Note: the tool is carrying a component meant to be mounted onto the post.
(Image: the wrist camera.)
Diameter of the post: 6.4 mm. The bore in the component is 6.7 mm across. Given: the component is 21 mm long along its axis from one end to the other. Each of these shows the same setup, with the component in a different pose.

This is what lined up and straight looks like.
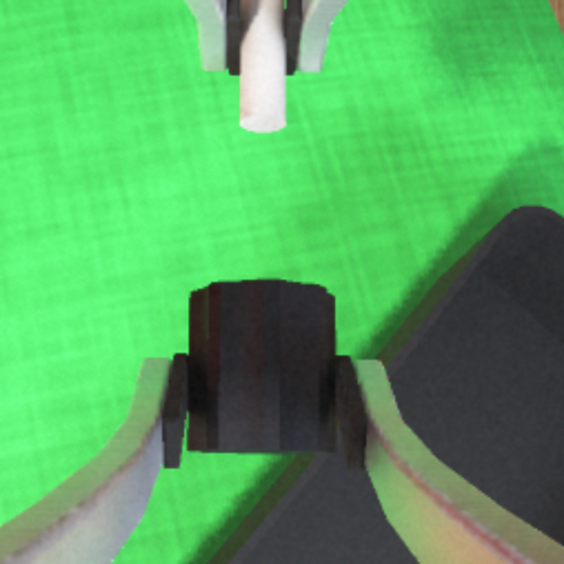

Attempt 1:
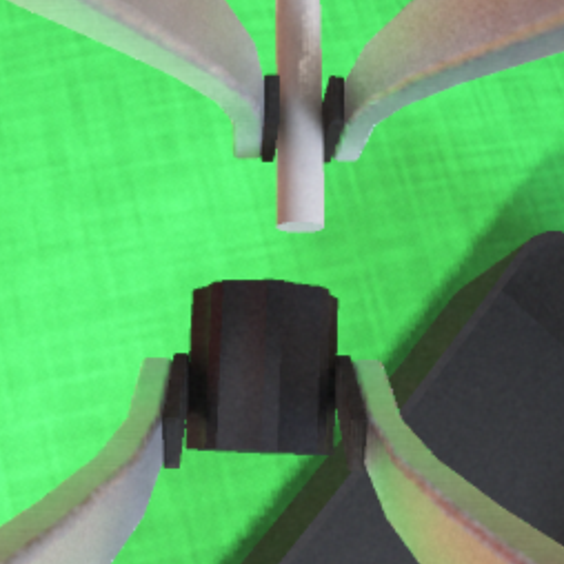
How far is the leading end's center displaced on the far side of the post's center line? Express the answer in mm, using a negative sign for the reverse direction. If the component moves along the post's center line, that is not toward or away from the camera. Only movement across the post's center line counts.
1.1

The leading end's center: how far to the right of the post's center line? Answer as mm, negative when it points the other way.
-4.6
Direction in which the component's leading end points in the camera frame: [0.04, -1.00, 0.09]

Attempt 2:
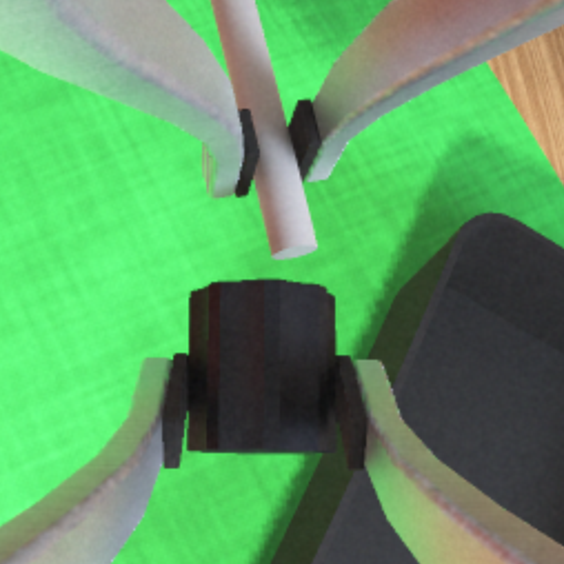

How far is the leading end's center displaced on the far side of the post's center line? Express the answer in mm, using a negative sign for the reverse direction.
-1.6

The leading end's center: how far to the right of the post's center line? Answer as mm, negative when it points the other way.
-5.4
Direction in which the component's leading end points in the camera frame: [0.01, -1.00, 0.10]

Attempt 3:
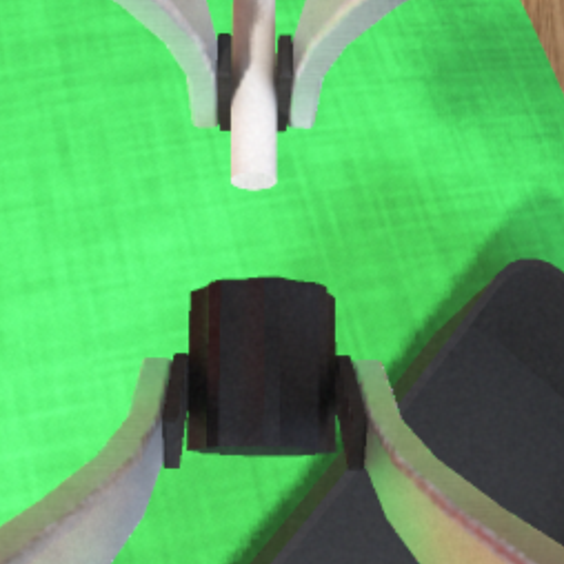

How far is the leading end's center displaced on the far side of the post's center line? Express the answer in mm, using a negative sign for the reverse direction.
0.6

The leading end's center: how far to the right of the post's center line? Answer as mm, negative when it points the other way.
1.2
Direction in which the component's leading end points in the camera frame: [0.01, -0.99, 0.13]

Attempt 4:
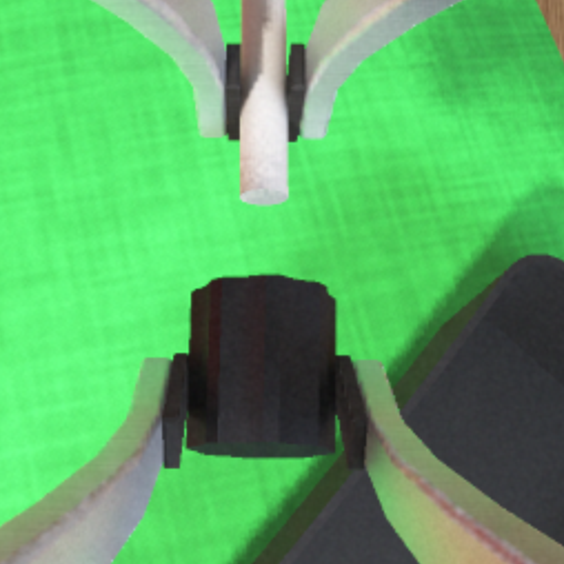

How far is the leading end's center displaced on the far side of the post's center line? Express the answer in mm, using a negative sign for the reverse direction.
5.0

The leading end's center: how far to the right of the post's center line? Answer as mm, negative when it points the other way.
0.0
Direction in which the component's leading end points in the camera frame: [0.03, -0.98, 0.18]

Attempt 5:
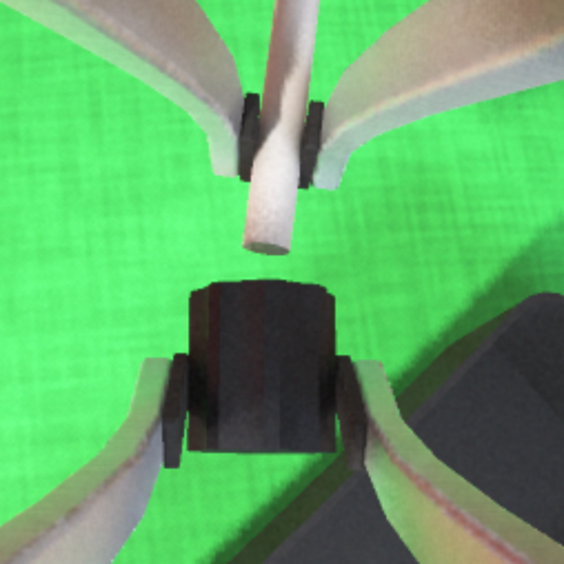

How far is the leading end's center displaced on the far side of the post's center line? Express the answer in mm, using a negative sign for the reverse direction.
1.7

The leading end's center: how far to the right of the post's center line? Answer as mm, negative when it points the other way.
0.3
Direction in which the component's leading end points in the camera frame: [0.01, -1.00, 0.10]

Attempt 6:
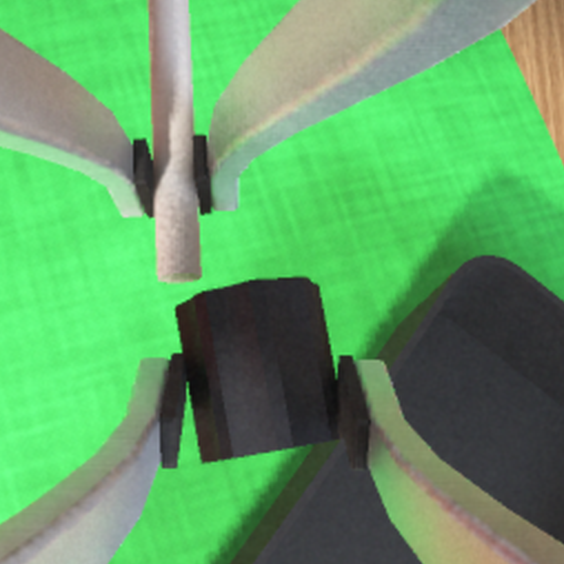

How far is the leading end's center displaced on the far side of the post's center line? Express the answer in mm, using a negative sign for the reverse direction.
-8.0

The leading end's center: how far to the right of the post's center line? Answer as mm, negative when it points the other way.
9.0
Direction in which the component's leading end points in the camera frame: [-0.17, -0.98, 0.08]
